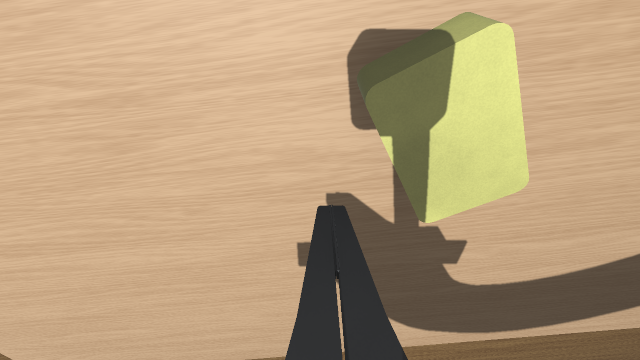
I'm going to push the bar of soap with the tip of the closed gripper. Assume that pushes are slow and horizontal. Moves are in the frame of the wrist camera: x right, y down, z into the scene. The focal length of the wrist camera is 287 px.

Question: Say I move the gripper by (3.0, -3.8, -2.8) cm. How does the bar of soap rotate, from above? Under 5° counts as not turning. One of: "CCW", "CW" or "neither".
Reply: CW
